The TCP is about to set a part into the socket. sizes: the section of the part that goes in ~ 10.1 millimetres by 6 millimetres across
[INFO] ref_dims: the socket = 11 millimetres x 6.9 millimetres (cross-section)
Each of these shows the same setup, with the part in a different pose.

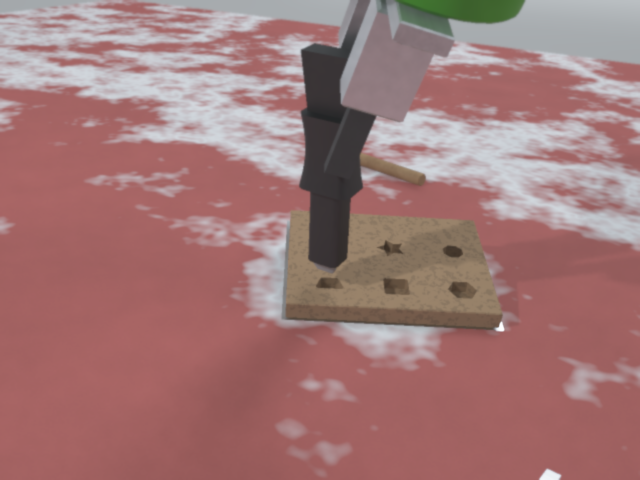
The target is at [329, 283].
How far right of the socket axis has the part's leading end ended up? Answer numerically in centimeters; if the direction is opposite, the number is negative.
-0.1
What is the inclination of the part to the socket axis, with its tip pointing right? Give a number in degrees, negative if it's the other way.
2
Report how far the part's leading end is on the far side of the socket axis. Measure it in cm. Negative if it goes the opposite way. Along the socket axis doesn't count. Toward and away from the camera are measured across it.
0.0
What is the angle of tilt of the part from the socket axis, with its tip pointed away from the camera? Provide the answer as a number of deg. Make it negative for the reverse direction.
-5
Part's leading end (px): [327, 268]
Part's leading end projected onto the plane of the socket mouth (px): [326, 282]
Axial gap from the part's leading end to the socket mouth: 0.7 cm

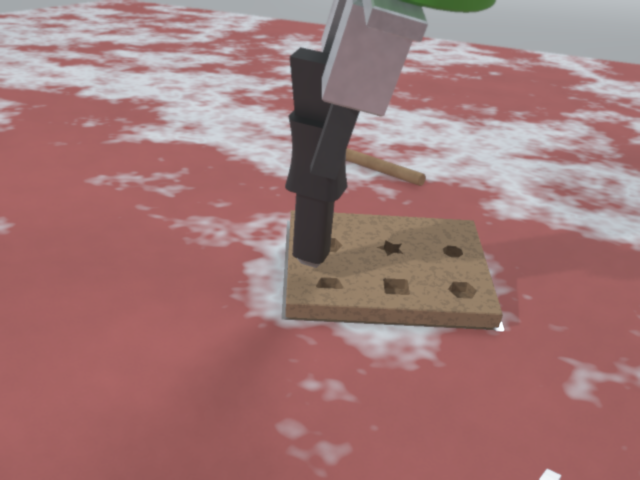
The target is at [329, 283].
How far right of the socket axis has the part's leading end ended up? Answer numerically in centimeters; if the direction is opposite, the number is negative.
-0.8
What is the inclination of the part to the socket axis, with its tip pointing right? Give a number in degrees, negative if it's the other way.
0
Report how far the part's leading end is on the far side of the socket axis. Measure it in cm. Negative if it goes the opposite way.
0.6
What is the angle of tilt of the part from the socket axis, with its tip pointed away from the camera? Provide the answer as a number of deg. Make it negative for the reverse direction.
0
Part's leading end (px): [310, 263]
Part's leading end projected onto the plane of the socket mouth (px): [309, 272]
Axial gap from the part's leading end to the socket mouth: 0.5 cm
